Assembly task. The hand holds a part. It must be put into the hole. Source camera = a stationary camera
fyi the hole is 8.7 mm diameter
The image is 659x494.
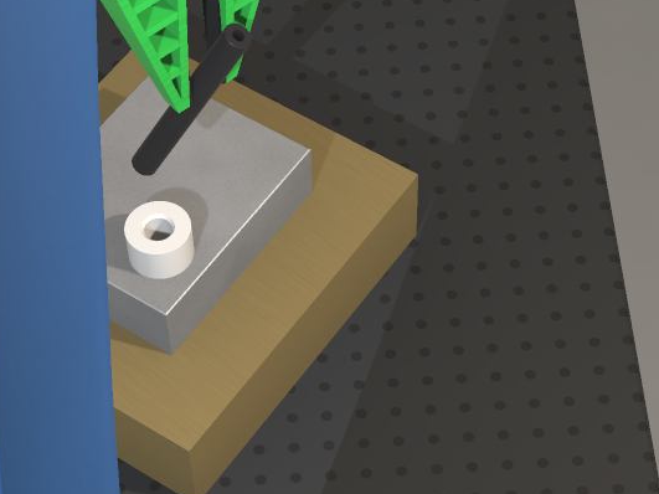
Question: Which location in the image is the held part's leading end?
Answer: x=144, y=163

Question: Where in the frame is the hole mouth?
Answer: x=157, y=227

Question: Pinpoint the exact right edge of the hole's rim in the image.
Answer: x=171, y=225

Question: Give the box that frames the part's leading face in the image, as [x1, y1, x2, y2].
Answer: [131, 152, 157, 175]

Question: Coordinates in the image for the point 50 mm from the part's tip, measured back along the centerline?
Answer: x=210, y=73

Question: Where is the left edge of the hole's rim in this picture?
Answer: x=143, y=229

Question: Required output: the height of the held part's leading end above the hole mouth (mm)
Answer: 29.9 mm

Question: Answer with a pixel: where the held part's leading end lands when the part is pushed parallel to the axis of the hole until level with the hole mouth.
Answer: x=153, y=225

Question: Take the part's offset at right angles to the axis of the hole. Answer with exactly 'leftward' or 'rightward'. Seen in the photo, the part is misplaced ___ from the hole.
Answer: leftward

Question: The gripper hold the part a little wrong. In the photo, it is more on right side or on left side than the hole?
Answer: Left side

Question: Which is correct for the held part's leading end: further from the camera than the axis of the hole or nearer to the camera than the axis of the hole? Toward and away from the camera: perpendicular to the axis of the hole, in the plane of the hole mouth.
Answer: further

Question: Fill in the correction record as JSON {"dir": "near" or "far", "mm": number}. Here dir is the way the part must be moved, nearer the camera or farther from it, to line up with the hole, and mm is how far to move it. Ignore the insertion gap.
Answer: {"dir": "near", "mm": 1.0}

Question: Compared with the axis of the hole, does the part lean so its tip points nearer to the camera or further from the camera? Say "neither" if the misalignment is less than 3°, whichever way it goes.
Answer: further

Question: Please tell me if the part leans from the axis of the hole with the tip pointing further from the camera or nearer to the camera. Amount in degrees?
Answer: further, 10°

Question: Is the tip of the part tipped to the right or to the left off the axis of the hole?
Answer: left
